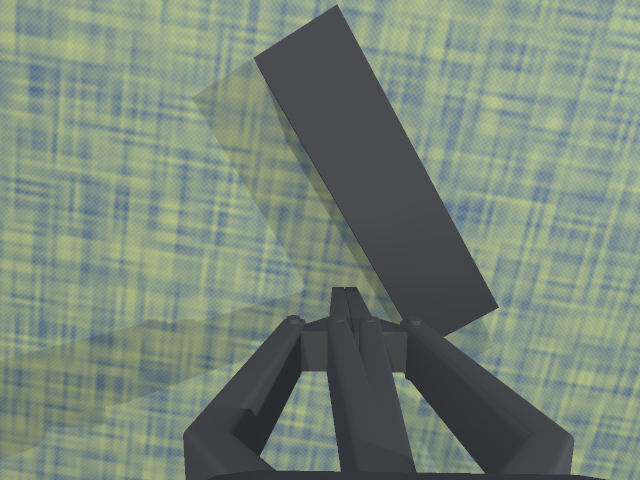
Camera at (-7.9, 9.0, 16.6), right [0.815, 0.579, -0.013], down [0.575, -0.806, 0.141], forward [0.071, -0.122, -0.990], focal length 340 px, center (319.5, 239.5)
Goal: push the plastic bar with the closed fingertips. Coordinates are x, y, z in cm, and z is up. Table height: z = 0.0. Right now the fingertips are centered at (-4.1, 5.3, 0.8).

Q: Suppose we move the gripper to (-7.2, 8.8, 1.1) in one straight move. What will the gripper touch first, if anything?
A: The plastic bar

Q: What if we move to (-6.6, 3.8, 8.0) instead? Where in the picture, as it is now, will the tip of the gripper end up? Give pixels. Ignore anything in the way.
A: (252, 377)

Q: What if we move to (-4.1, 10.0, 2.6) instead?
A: (413, 226)
